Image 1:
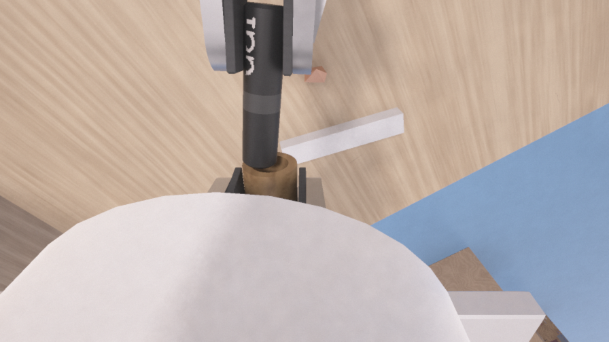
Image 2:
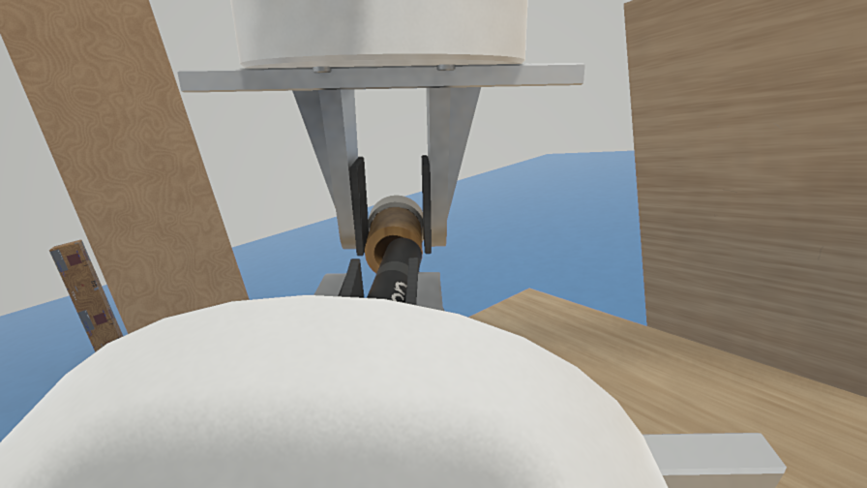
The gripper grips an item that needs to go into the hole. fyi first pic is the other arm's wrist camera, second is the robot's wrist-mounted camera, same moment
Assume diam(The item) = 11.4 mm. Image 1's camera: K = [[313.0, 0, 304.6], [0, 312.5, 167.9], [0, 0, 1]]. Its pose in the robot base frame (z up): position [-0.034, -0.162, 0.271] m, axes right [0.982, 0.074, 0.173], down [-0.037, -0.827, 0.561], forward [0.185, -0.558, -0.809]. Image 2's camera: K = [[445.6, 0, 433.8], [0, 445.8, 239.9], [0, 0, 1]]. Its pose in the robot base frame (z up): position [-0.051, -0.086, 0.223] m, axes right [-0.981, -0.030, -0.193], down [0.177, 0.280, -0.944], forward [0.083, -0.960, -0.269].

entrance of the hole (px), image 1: [269, 163]
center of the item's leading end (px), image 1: [259, 161]
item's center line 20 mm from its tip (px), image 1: [261, 103]
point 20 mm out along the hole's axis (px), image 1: [266, 105]
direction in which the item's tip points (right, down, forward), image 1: [-0.10, 0.87, 0.48]
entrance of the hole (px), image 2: [393, 253]
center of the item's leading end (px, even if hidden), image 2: [404, 253]
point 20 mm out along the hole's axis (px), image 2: [390, 282]
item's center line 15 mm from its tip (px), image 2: [397, 274]
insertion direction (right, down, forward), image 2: [-0.05, -0.37, 0.93]
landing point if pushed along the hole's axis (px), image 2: [404, 252]
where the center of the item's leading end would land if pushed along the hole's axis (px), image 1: [259, 163]
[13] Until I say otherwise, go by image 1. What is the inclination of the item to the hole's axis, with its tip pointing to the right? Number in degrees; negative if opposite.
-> -6
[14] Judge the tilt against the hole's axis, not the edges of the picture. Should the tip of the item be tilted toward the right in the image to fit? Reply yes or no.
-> yes
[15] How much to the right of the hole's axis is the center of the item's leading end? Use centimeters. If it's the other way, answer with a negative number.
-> -0.33
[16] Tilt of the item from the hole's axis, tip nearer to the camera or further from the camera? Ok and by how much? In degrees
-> further, 1 degree
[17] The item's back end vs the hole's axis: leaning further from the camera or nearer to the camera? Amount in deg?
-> nearer, 1 degree
